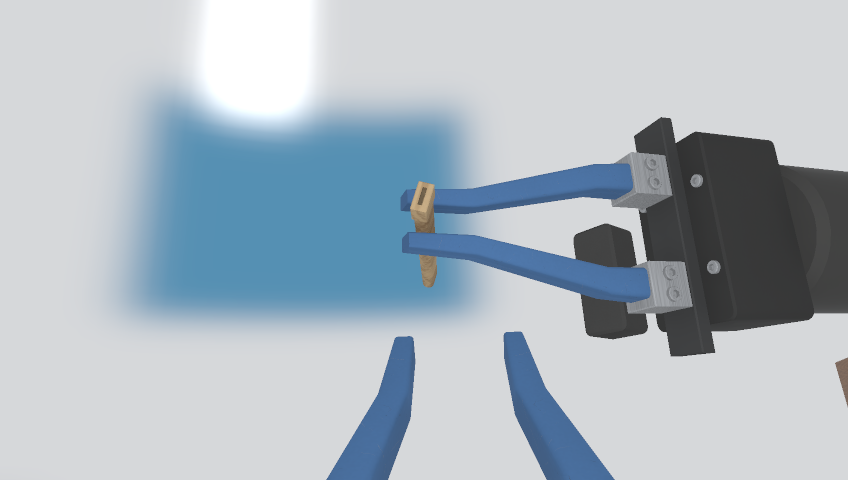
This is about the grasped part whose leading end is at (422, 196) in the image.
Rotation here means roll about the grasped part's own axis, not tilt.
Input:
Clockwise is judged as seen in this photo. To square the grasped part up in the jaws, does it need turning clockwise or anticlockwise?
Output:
Anticlockwise
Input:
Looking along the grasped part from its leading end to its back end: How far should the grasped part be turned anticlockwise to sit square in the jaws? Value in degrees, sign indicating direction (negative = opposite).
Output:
18
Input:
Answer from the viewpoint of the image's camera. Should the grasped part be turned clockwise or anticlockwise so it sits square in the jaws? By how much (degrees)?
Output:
18° anticlockwise
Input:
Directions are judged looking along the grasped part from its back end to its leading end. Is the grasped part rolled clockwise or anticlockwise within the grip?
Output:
Anticlockwise
